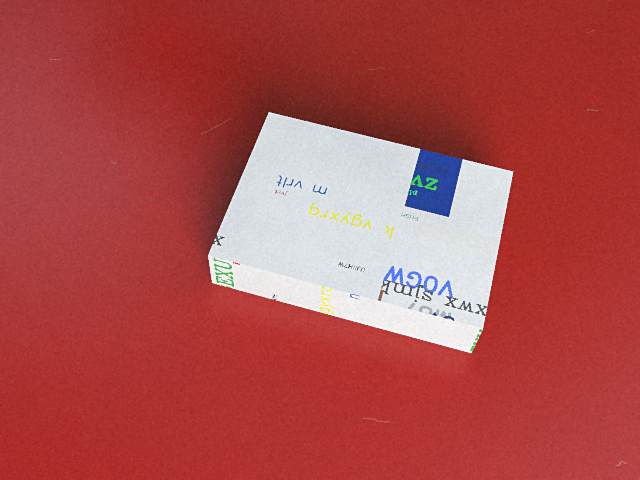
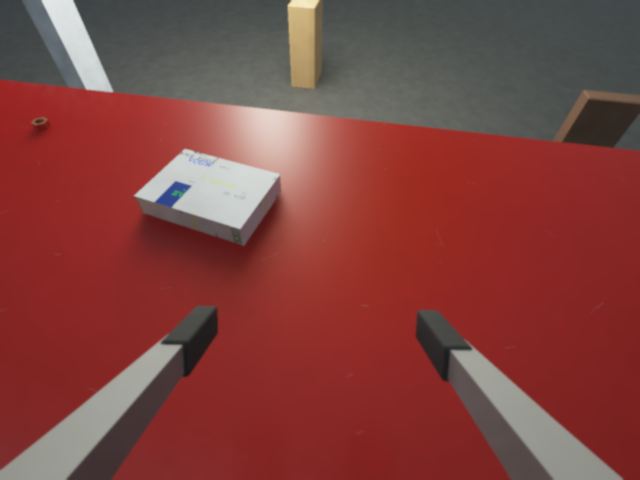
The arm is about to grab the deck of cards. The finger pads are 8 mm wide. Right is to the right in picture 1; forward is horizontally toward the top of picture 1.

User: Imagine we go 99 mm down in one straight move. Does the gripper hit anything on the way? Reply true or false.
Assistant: true
